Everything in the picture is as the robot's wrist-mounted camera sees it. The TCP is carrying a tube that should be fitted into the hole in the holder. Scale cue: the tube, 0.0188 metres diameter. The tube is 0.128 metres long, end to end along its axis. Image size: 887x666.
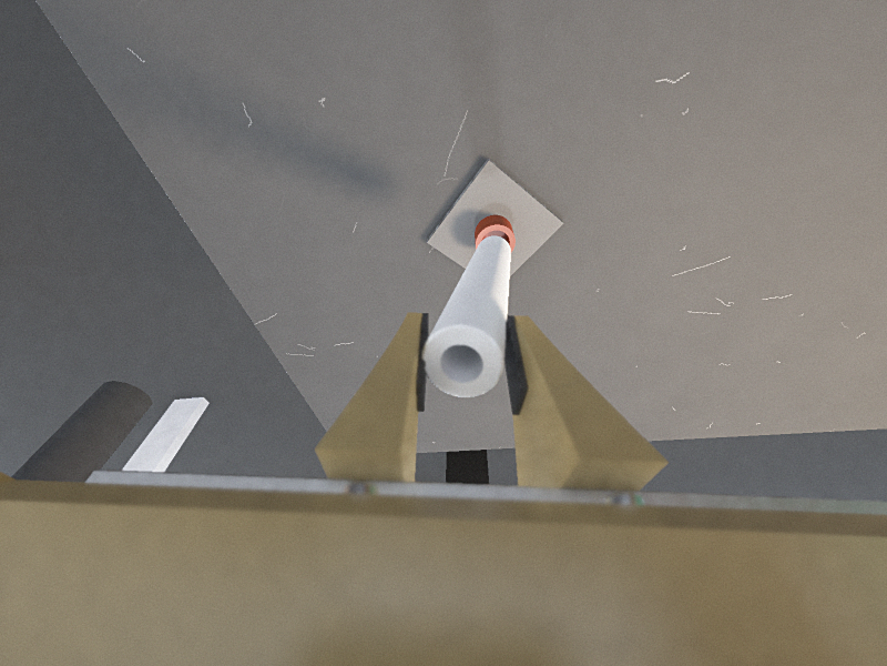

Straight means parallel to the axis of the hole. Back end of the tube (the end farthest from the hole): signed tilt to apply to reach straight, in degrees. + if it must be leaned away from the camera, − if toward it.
18.4°
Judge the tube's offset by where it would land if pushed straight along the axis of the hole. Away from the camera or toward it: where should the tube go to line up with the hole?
Away from it
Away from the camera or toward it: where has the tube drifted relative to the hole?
Toward it
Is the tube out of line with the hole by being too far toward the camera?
Yes
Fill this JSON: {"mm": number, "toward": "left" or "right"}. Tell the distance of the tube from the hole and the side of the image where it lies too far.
{"mm": 2, "toward": "left"}
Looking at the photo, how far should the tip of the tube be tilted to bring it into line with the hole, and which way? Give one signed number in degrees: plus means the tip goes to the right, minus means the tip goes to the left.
-4.8°
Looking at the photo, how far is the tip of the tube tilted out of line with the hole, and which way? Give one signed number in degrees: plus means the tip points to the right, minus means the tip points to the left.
4.8°
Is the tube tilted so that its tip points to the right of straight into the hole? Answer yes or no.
yes
